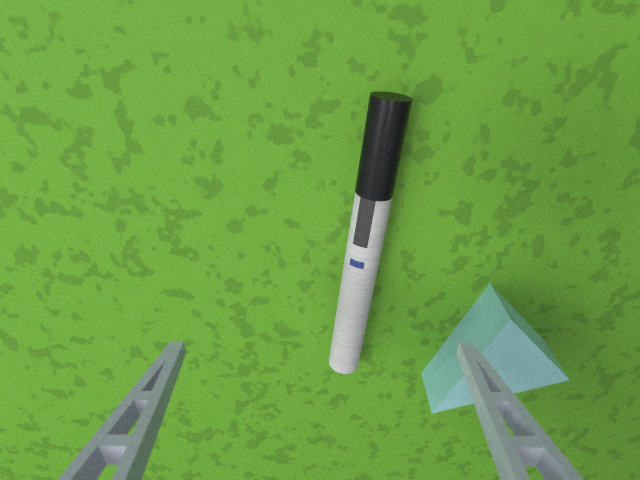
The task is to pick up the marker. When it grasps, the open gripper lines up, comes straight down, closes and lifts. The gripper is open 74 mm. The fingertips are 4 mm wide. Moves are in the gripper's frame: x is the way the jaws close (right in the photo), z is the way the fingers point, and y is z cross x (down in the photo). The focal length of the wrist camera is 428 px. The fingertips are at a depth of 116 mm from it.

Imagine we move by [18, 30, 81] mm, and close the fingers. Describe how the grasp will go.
It's held firmly, and lifts cleanly.
